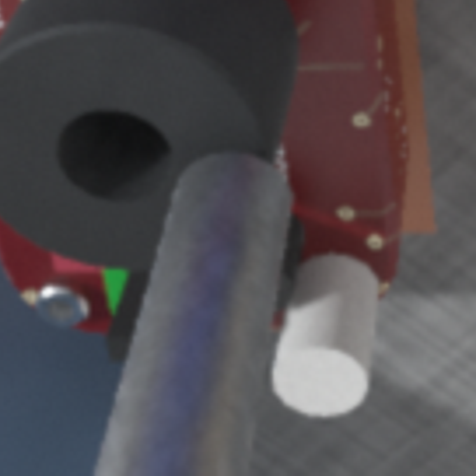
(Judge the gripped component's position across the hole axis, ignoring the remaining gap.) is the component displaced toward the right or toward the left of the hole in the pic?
toward the right
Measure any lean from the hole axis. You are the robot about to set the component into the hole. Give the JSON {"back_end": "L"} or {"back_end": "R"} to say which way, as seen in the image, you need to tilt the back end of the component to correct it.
{"back_end": "L"}
